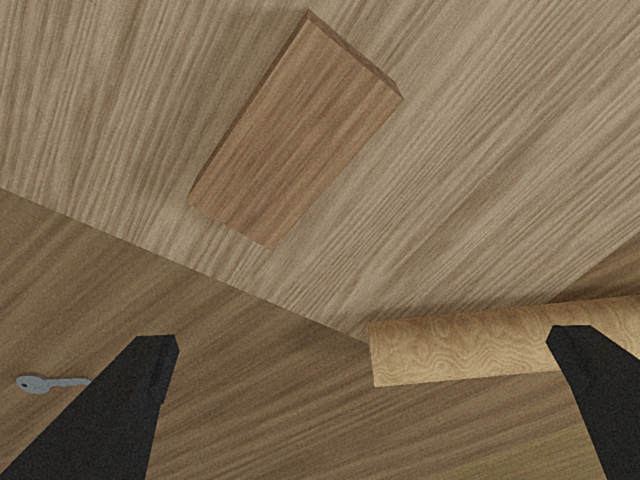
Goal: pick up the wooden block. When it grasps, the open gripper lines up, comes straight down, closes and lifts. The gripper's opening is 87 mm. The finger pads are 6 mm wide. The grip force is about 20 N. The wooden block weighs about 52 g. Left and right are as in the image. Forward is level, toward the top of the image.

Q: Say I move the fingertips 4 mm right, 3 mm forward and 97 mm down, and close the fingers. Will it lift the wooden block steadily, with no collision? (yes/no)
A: no
